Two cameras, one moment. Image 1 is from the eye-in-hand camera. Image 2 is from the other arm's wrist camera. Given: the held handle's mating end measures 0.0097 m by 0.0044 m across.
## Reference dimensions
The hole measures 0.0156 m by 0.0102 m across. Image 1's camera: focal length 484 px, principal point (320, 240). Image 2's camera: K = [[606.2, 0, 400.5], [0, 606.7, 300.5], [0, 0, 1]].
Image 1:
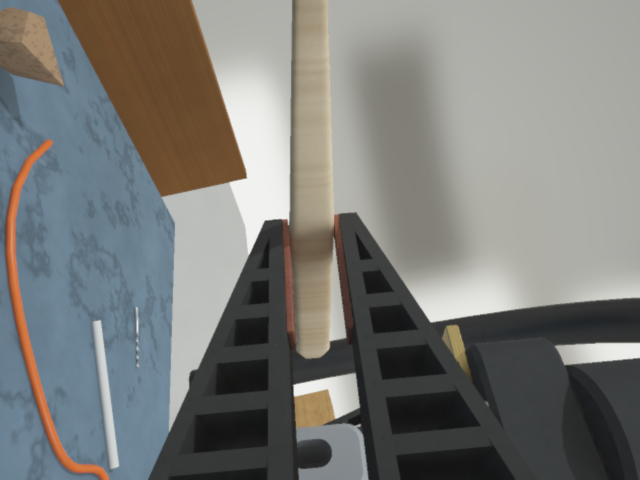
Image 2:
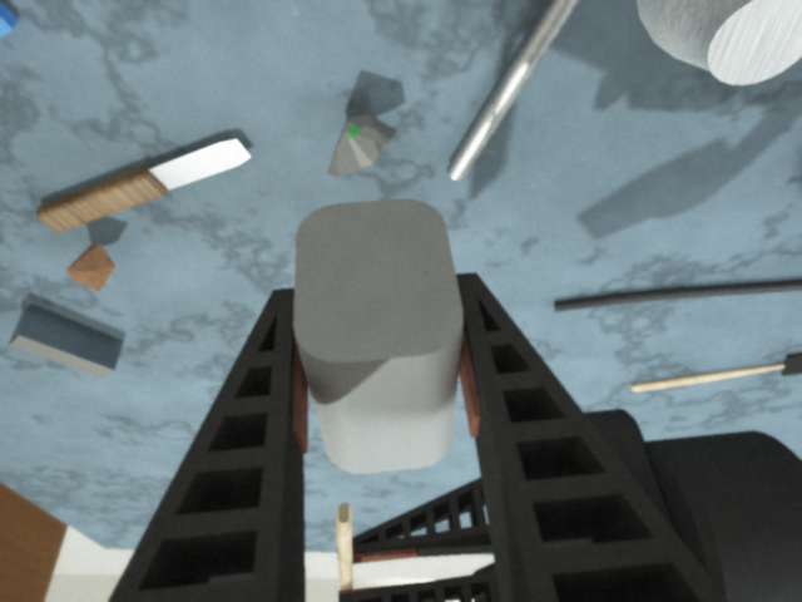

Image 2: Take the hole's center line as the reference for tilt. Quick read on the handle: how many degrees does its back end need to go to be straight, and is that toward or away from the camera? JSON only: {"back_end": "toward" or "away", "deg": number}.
{"back_end": "away", "deg": 2.5}
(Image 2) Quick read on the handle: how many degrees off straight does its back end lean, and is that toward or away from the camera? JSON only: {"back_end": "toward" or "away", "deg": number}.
{"back_end": "toward", "deg": 2.5}
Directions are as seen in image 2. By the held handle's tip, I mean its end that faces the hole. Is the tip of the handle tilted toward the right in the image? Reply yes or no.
yes
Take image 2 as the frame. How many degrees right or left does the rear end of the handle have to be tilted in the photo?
5.1° right.
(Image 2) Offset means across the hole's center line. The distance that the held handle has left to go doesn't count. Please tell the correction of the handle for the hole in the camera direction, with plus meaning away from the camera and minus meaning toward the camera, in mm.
+3.0 mm
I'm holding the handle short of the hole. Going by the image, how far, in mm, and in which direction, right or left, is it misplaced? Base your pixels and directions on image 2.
12.8 mm, left
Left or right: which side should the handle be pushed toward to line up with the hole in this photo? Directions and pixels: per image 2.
right
